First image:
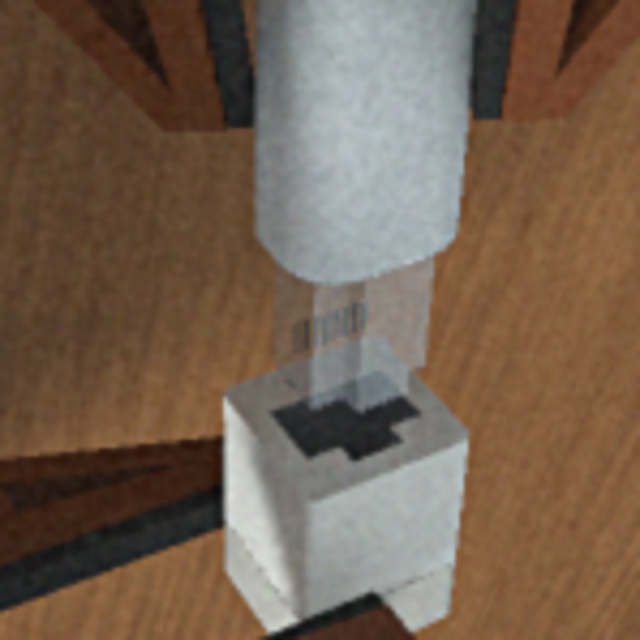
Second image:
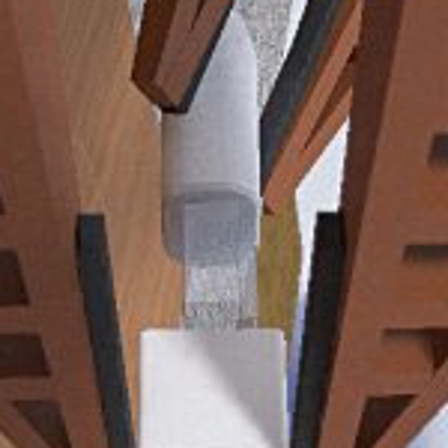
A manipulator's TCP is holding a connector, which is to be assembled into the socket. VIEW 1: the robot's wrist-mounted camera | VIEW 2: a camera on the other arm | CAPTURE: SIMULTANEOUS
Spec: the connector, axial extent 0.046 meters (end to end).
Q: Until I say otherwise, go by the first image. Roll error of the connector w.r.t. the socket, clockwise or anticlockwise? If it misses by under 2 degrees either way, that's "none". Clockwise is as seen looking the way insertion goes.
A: none

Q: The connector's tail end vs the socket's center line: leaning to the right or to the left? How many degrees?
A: 0.0 degrees

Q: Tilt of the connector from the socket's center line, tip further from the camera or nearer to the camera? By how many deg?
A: 0.0 degrees

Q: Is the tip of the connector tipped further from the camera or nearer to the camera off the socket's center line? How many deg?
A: 0.0 degrees
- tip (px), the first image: (348, 367)
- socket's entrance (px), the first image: (345, 413)
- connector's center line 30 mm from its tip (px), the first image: (363, 76)
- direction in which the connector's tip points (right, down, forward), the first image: [-0.03, 0.80, 0.59]
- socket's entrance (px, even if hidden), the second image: (211, 370)
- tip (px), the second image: (211, 331)
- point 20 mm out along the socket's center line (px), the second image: (210, 233)
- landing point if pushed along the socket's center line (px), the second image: (212, 371)
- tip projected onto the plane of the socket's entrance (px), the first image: (346, 413)
